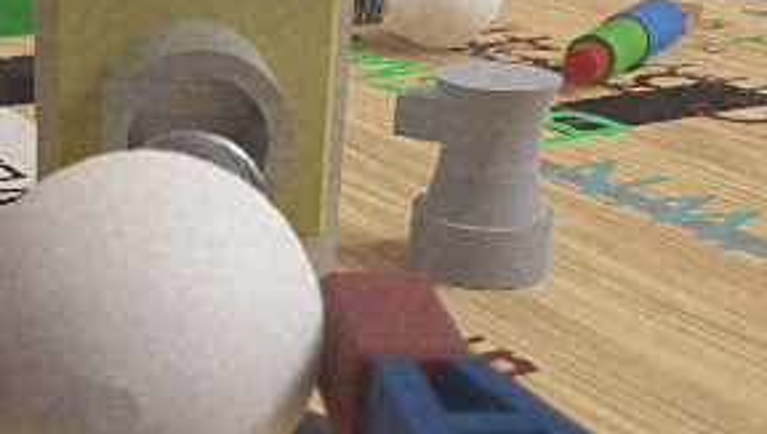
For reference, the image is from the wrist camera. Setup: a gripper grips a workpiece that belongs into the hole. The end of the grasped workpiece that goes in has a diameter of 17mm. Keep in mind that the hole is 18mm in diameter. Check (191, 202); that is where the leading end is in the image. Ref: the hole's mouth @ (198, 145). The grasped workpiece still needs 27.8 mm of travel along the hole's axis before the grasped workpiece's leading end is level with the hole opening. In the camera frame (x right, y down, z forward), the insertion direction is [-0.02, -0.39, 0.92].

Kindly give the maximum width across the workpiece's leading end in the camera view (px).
142
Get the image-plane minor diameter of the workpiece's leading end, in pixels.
134
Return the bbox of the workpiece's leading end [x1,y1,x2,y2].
[122, 133, 262, 268]
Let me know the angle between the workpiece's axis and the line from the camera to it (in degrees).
19
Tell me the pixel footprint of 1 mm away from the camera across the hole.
7.6
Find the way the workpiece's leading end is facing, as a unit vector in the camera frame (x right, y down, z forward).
[0.17, -0.38, 0.91]
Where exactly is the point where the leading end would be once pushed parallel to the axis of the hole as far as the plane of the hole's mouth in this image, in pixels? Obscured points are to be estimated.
(175, 132)
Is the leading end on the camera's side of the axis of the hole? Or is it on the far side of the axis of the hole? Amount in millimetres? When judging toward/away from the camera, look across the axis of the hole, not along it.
2.3 mm to the camera's side
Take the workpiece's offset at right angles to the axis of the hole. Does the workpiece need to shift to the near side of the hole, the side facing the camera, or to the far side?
far
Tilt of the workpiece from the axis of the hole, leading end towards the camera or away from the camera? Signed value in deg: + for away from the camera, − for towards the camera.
3
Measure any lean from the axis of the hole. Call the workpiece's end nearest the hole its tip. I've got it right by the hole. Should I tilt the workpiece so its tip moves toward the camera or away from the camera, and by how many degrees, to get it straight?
Tip toward the camera, 3°
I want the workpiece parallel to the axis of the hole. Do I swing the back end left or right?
right
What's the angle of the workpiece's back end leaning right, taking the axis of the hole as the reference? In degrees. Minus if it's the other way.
-10
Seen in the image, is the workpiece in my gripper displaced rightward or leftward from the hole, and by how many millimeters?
Leftward, 2.4 mm
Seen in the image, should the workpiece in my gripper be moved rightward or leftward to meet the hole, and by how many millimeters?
Rightward, 2.4 mm
